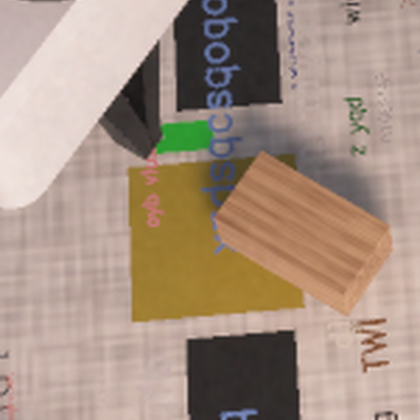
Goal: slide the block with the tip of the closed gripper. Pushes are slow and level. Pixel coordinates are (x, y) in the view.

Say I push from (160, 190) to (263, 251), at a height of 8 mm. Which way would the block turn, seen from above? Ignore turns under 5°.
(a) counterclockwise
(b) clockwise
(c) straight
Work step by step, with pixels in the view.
In the view, it goes mostly right.
The center of mass is at (304, 233). Projected to the push's height, it's at (305, 237).
The push's line passes below the center of mass.
Pushing right, below the center of mass, turns it counterclockwise.
Answer: a
